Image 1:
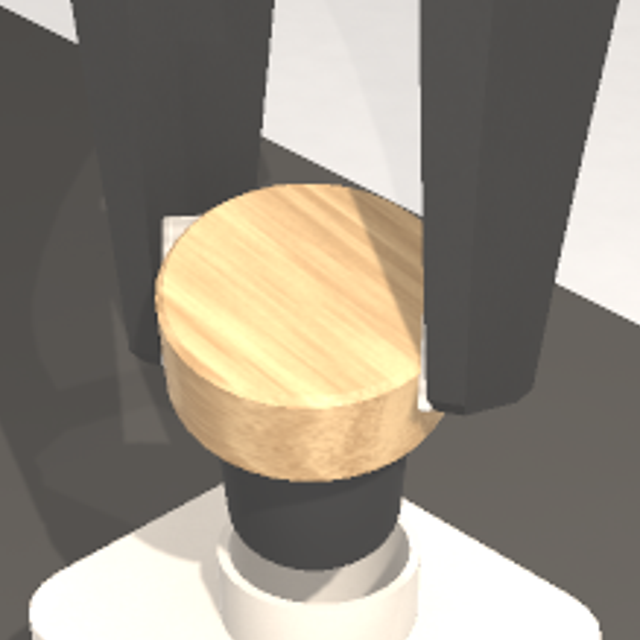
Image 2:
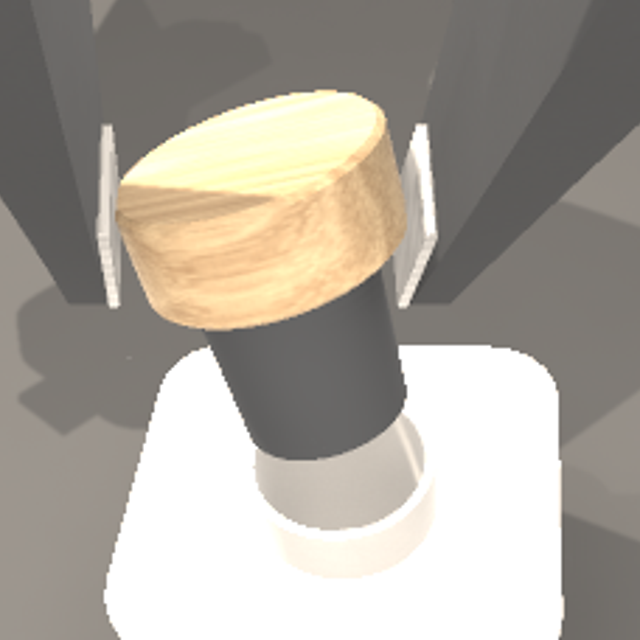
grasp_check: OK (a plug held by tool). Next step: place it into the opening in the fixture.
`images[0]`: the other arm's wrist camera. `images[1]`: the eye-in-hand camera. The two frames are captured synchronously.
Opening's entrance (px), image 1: x=319, y=546
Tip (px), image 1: x=314, y=499
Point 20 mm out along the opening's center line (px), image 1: x=320, y=440
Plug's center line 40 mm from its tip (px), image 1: x=309, y=312
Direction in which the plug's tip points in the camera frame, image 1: [-0.03, 0.51, 0.86]
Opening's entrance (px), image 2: x=337, y=458
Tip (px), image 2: x=325, y=406
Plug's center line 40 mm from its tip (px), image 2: x=252, y=185
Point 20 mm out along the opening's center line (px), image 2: x=326, y=381
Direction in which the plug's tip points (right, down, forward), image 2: [0.33, 0.77, 0.55]
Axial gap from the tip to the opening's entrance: 10.9 mm
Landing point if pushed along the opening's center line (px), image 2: x=331, y=446
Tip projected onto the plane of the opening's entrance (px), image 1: x=314, y=556
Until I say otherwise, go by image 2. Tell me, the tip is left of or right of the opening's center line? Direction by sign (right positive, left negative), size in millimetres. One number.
-0.7
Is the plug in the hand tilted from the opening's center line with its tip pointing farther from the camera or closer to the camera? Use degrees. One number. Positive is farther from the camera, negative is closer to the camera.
-15
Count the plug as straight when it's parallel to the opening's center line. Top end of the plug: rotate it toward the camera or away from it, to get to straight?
Toward
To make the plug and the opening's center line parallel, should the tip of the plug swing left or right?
Left
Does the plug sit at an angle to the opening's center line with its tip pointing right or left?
Right
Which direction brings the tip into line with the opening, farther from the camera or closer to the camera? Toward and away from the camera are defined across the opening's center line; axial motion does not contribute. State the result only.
Closer
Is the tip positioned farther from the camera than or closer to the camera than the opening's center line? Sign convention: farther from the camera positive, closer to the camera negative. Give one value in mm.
2.7
